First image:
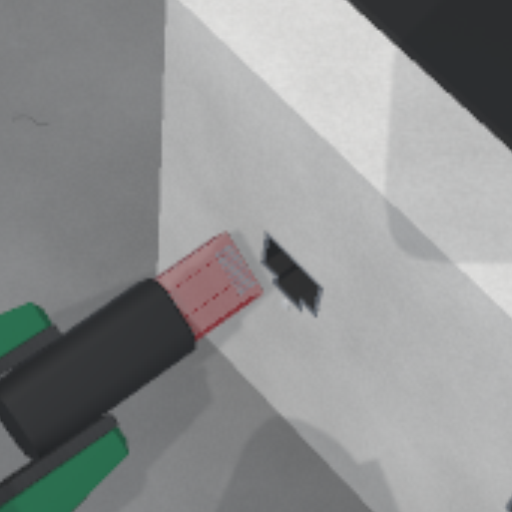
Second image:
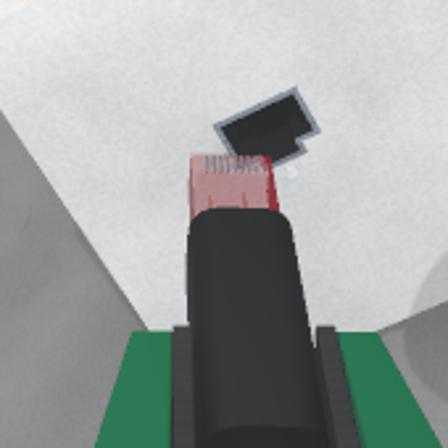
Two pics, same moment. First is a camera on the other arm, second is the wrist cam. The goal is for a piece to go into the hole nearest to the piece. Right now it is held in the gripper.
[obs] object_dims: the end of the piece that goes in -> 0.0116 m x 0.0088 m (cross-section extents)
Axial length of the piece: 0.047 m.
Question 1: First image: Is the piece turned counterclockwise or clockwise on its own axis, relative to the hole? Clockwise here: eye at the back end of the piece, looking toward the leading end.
clockwise

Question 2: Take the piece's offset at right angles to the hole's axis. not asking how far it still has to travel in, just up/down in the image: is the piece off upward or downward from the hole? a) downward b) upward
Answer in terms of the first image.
b

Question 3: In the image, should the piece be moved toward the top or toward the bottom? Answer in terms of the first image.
Bottom

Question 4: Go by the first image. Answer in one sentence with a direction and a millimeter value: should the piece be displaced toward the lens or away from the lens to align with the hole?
It should be displaced 4 mm toward the lens.

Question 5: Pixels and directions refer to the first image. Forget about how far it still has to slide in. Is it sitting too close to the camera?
No

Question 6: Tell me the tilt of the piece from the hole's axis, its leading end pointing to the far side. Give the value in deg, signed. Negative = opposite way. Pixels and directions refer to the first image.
-5

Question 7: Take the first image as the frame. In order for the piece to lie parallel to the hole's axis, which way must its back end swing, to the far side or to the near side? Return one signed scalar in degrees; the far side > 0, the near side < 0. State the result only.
-5
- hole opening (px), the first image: (291, 274)
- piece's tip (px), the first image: (239, 264)
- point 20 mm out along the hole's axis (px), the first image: (198, 341)
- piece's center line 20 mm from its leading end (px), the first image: (143, 331)
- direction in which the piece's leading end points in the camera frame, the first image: [0.79, -0.59, 0.18]
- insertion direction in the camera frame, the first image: [0.77, -0.59, 0.25]
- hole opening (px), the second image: (266, 128)
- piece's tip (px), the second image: (228, 171)
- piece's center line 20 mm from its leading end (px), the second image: (241, 277)
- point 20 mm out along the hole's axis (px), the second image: (283, 215)
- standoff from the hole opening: 5 mm
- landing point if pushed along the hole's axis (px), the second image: (226, 151)
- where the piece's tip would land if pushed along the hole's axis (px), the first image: (262, 248)
